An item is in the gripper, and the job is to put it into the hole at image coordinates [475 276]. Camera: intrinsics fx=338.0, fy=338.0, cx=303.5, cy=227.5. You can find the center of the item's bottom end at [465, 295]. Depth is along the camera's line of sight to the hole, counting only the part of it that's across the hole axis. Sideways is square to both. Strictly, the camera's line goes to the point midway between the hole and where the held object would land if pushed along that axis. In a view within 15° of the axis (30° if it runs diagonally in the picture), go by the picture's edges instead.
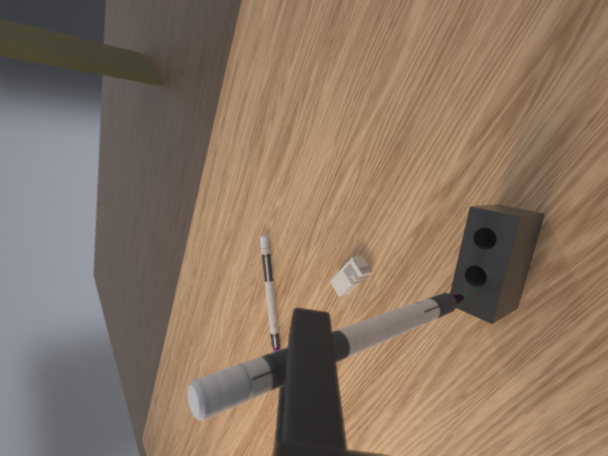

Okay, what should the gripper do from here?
Move the item 7 mm up in the image and 7 mm toward the camera. Then push it straight in.
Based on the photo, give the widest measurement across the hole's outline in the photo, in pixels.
23
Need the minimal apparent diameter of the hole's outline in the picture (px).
20
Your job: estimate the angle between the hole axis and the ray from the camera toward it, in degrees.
26
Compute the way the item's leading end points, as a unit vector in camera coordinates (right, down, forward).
[0.77, -0.06, 0.63]
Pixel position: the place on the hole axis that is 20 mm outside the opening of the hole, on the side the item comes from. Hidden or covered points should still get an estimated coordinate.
[456, 283]
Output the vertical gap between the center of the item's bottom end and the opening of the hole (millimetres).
4
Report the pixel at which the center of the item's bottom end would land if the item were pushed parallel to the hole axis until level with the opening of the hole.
[469, 293]
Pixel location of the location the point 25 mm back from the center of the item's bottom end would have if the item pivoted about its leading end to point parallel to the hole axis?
[440, 306]
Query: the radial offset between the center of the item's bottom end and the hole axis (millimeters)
10
